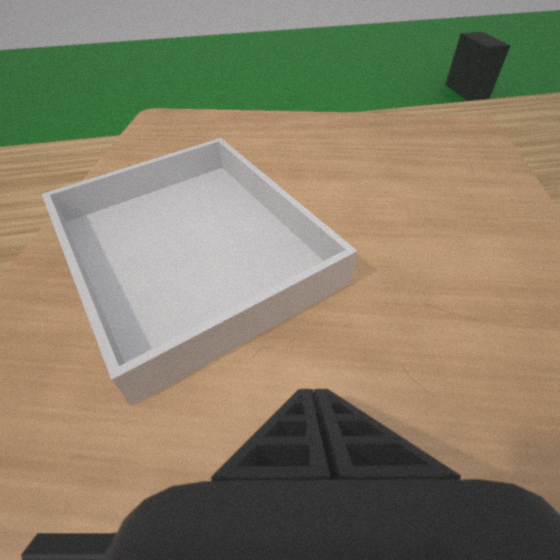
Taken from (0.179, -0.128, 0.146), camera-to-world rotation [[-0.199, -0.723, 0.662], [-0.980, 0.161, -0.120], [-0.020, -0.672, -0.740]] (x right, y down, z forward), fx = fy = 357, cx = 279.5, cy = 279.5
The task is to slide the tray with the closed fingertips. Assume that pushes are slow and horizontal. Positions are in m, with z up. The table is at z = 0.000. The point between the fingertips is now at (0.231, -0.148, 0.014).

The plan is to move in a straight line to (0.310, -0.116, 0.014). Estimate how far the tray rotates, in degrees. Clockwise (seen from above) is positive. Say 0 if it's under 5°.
0

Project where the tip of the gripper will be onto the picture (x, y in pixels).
(212, 272)
